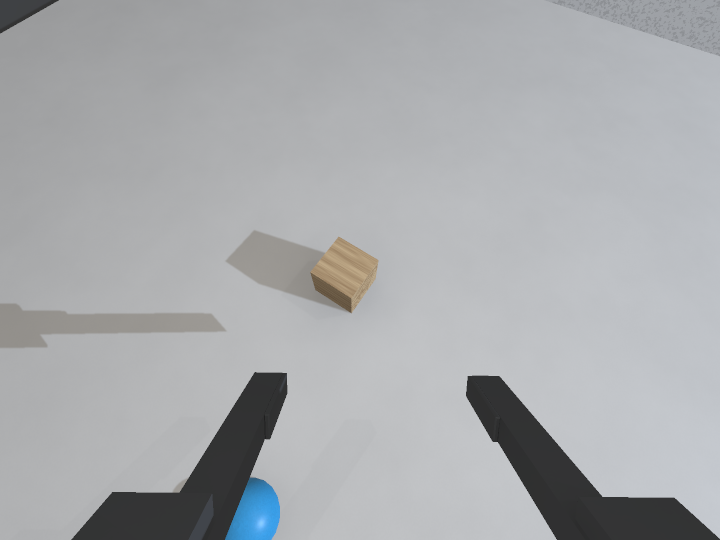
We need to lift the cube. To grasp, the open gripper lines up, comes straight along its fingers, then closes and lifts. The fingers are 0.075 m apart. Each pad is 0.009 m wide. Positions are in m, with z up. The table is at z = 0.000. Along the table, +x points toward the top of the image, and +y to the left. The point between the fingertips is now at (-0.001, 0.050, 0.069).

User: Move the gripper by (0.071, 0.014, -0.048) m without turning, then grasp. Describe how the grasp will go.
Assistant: It's held firmly, and lifts cleanly.

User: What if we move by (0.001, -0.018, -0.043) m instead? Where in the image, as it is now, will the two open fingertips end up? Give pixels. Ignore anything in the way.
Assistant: (336, 390) and (475, 392)

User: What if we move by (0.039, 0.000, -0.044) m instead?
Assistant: (307, 321) and (433, 323)
